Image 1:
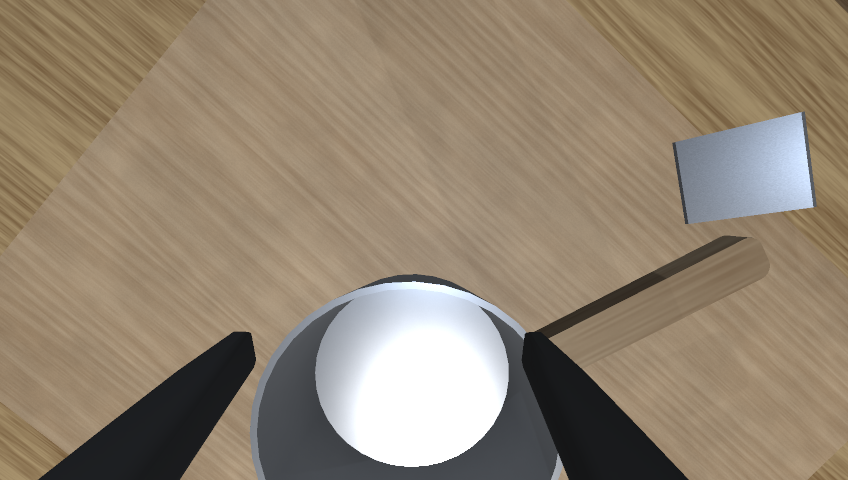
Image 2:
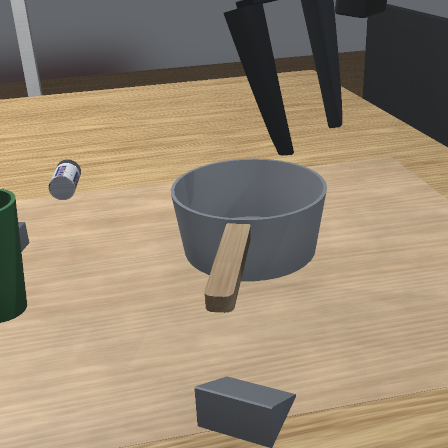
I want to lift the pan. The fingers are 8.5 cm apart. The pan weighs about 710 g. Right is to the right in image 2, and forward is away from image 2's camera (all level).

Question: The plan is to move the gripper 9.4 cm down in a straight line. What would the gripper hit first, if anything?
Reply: The pan
